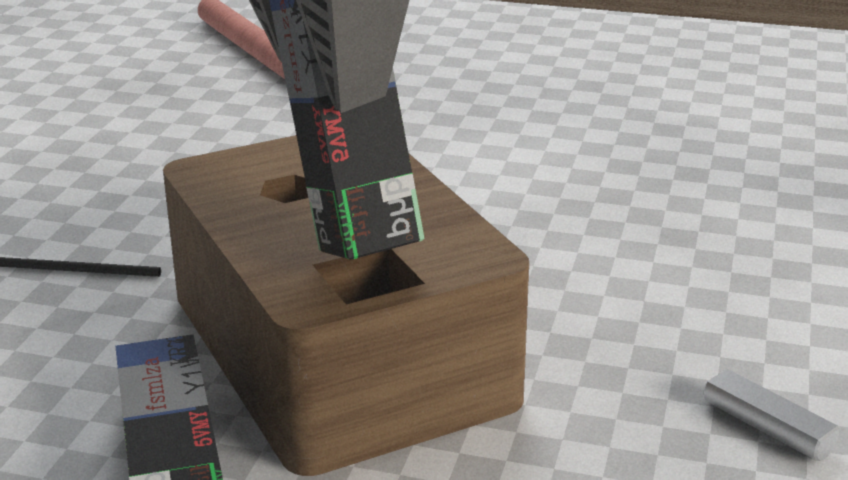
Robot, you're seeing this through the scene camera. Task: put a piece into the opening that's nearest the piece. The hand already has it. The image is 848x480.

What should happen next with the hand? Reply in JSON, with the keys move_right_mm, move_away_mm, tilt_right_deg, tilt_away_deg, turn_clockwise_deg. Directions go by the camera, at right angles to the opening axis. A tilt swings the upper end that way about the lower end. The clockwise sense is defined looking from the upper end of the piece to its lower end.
{"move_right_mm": -0.8, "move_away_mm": -2.8, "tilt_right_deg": 9, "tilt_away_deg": -19, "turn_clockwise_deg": 1}

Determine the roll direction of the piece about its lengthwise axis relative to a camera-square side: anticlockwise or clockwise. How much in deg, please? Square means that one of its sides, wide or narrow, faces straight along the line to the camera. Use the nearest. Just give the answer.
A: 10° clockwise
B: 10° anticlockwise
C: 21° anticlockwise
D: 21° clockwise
C

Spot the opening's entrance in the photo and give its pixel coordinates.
[368, 274]

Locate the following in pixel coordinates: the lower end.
[371, 246]

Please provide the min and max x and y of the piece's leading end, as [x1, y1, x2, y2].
[322, 234, 421, 259]

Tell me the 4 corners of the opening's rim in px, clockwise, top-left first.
[312, 264], [388, 245], [425, 283], [346, 304]

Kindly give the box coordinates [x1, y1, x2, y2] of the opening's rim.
[312, 245, 425, 304]

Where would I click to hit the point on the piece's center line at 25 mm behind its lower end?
[349, 132]

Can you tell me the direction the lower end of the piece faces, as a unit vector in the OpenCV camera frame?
[0.18, 0.97, 0.18]

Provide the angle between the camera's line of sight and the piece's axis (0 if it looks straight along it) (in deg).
80°

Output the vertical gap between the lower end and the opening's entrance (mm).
5 mm

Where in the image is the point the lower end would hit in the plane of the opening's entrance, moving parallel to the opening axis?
[371, 267]

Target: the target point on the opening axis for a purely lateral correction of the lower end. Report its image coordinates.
[367, 253]

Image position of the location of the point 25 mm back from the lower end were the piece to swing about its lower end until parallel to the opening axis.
[368, 141]
